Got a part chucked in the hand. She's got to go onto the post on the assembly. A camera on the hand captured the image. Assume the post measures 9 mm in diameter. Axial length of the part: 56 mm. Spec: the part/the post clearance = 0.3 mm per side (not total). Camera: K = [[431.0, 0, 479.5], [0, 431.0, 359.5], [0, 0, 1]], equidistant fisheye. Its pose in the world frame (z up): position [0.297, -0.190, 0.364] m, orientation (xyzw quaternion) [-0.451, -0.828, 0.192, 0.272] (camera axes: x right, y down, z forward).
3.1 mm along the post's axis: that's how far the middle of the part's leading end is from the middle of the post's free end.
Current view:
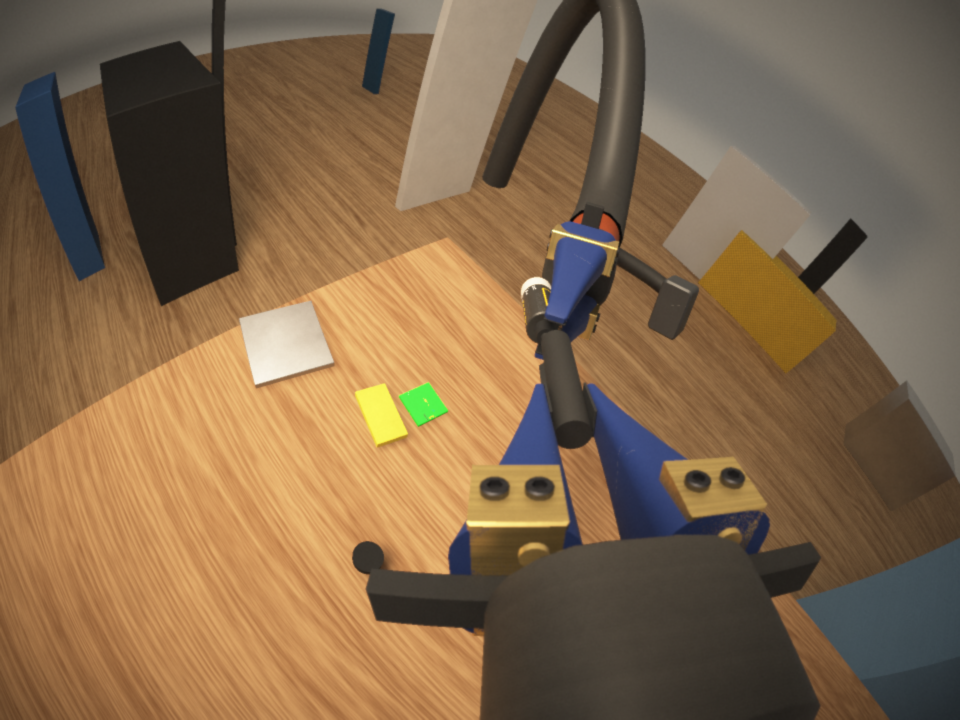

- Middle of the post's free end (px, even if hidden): [547, 343]
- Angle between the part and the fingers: 10 deg
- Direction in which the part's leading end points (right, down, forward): [0.04, -0.54, 0.84]
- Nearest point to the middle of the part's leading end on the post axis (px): [547, 346]
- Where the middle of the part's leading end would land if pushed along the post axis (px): [554, 339]
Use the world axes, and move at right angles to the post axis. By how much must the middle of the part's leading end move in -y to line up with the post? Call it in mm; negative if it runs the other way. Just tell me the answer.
1.8
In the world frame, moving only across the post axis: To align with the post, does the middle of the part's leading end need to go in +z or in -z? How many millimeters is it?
-z, 2.7 mm
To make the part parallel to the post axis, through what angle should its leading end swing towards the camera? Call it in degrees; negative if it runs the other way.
-3
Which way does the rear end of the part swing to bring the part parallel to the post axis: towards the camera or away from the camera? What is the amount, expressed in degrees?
Towards, 3 deg
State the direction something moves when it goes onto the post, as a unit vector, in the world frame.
[-0.88, -0.29, -0.38]
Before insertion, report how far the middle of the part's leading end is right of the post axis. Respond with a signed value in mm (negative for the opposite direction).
3.5
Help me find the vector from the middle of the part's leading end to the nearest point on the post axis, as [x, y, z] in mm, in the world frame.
[1.7, -1.8, -2.7]
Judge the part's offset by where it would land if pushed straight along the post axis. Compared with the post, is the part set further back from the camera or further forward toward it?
Further forward
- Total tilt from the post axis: 3 deg
